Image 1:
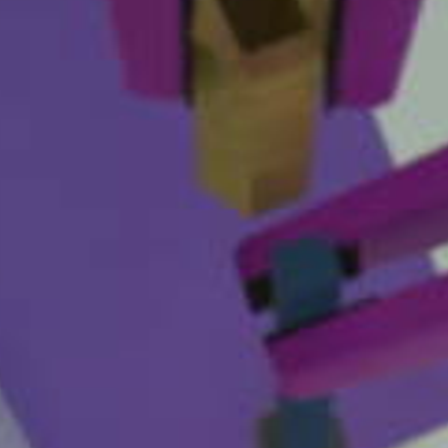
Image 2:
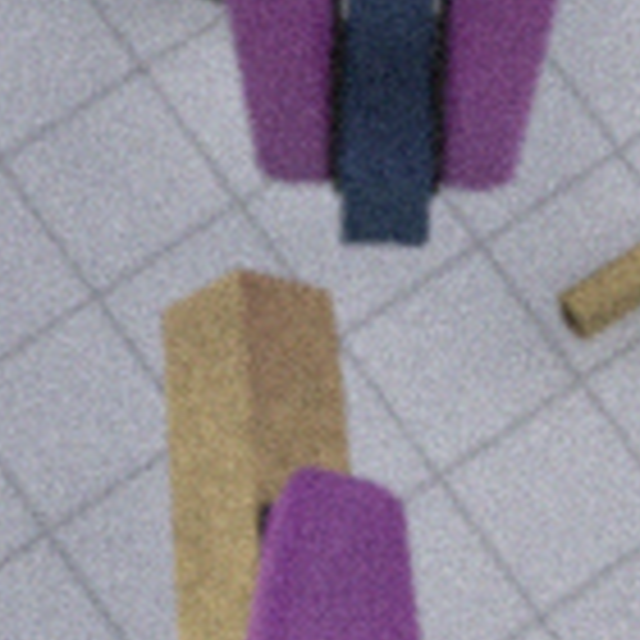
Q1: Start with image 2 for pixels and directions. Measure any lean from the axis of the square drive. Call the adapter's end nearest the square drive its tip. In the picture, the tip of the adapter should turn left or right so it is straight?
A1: right
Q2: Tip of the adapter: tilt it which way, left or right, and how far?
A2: 6.3° to the right
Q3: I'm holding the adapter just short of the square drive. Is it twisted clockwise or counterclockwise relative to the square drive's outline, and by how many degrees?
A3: Counterclockwise, 5.2 degrees.
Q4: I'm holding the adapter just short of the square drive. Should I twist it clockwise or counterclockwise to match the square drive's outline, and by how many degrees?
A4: Clockwise, 5.2 degrees.
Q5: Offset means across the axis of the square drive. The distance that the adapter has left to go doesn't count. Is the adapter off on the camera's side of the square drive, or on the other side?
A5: the other side
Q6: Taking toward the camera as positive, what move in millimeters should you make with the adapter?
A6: 3 mm
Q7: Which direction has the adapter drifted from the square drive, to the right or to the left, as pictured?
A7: It has drifted to the left.
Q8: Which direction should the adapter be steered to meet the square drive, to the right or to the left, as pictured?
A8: It should be steered to the right.
